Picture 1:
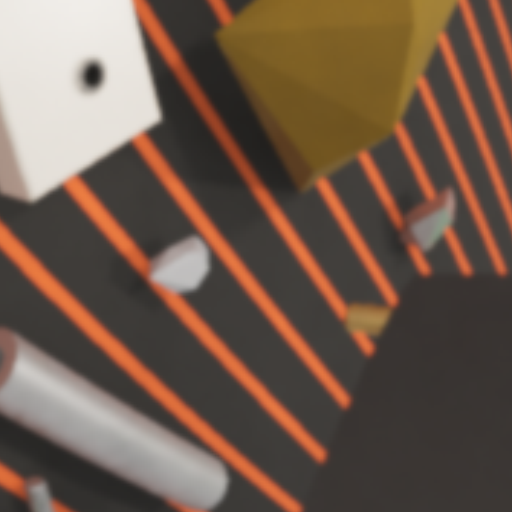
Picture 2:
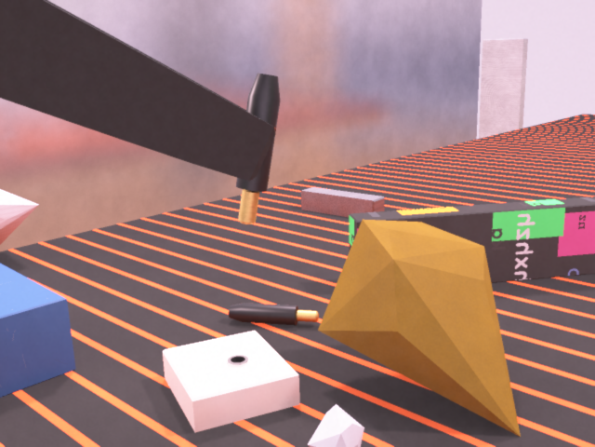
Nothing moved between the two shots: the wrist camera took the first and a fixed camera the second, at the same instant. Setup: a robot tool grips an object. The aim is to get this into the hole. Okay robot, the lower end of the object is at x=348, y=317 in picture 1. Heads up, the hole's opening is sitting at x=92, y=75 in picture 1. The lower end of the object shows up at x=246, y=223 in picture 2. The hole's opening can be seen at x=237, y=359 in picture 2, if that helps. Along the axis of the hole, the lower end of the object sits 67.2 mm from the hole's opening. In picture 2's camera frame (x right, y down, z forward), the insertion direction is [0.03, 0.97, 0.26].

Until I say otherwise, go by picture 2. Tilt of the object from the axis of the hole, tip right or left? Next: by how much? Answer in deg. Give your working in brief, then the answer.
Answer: Tip at x=246, y=223
30 mm back along its center line: x=260, y=127
If it were straight, that would be at x=241, y=127
The difference has a component of 18.8 px right
At about 3.29 px/mm, that's 18.8 / 3.29 = 5.7 mm
Its back end leans asin(5.7 / 30) = 11° that way, so its tip points left
Answer: 11 degrees left
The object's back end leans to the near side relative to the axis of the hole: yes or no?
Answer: No
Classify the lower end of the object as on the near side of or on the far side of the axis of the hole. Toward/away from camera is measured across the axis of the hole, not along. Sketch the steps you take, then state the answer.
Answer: Picture 2: tip at x=246, y=223, hole at x=237, y=359
Picture 1: tip at x=348, y=317, hole at x=92, y=75
Let g be the gap along the axis, d the offset away from picture 2's camera, and s the offset to the right in picture 2
s ≈ 5.6 mm
In picture 2 it looks 41.6 mm out along the axis: 0.9 g + 0.44 d - 0.01 s = 41.6
In picture 1 it looks 40.8 mm across the axis (down is positive): -0.99 d - 0.16 s = 40.8
Solving: g = 66.9 mm, d = -42.1 mm
Answer: Near side
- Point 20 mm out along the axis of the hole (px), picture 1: x=152, y=82
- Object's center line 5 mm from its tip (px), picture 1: x=372, y=319
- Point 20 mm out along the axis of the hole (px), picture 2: x=235, y=313
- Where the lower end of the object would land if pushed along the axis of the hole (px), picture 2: x=256, y=414
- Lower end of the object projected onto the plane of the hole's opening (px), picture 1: x=116, y=252
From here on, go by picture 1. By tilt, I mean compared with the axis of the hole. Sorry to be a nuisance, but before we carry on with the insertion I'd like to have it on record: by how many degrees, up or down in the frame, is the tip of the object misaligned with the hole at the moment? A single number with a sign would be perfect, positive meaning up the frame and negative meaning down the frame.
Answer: -7°
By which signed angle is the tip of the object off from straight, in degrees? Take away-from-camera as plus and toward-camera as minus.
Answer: -9°
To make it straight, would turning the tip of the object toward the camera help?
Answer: No
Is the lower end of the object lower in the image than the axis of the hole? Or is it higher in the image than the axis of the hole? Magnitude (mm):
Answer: 38.6 mm lower
